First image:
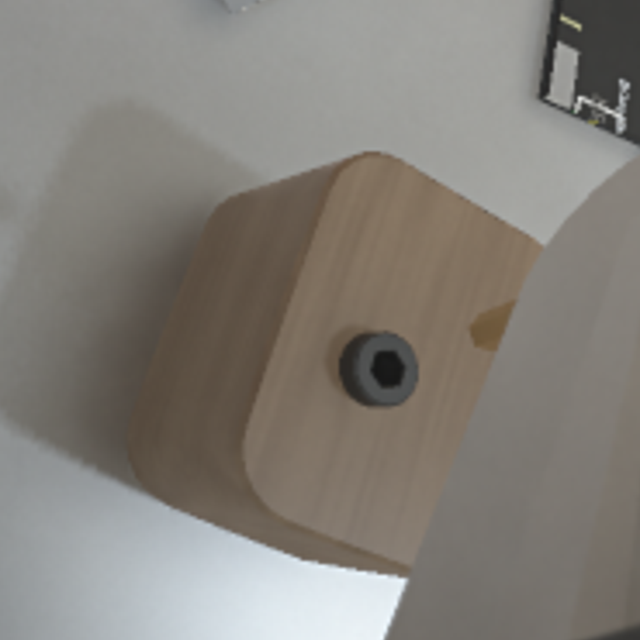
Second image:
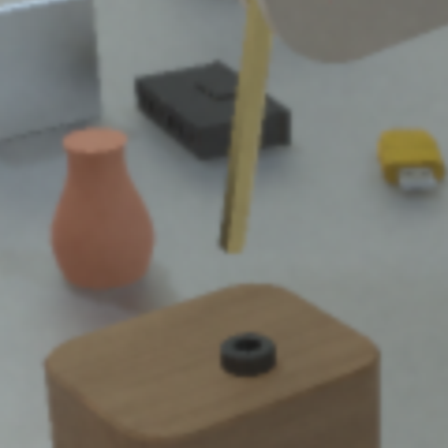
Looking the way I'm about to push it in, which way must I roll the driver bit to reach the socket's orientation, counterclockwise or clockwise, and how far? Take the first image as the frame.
Counterclockwise, 24°.
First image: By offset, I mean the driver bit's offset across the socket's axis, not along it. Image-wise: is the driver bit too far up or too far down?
Too far up
